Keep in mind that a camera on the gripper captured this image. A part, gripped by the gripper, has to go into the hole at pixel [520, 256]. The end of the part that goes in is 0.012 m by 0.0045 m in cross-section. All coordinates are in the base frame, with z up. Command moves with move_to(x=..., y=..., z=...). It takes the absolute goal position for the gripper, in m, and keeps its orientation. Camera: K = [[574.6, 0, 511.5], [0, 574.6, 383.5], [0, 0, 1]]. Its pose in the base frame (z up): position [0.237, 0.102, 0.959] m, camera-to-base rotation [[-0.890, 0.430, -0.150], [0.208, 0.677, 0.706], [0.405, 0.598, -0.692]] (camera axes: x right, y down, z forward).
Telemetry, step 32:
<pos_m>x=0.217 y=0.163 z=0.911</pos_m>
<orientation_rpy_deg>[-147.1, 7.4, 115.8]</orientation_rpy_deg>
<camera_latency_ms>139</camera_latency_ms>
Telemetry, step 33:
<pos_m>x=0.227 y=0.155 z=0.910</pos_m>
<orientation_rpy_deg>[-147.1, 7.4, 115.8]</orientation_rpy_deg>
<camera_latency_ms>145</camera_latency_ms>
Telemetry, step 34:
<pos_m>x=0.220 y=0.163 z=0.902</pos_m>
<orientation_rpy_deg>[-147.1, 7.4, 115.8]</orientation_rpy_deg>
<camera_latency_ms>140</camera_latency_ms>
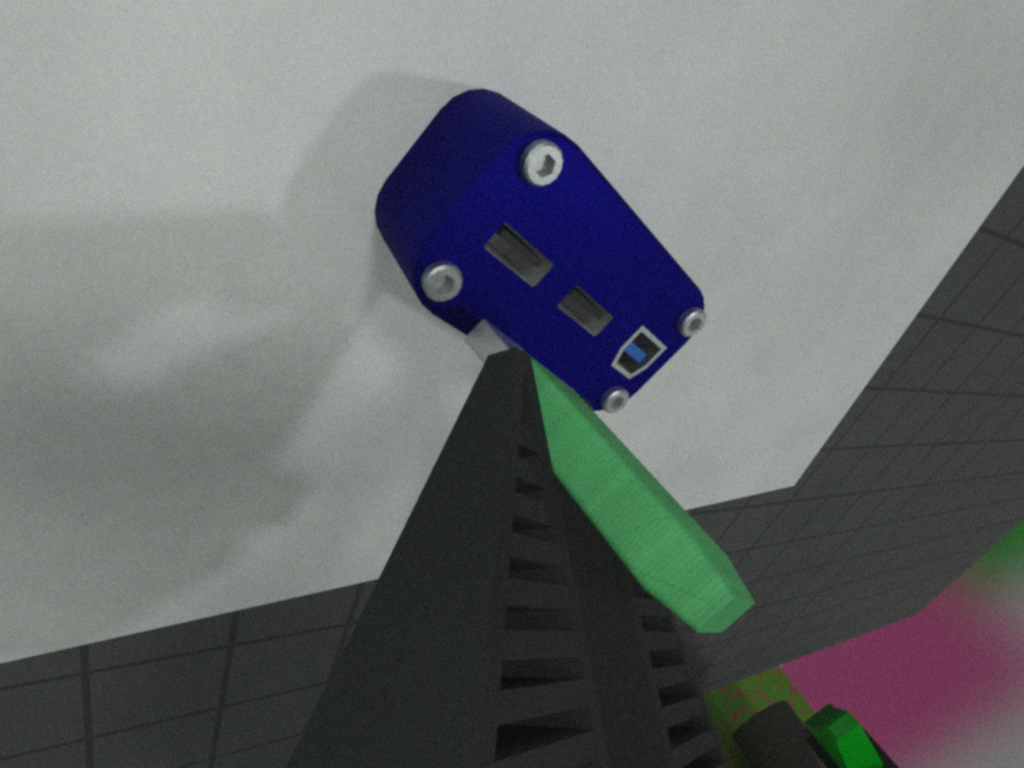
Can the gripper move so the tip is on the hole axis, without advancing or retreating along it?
move_to(x=0.211, y=0.152, z=0.902)
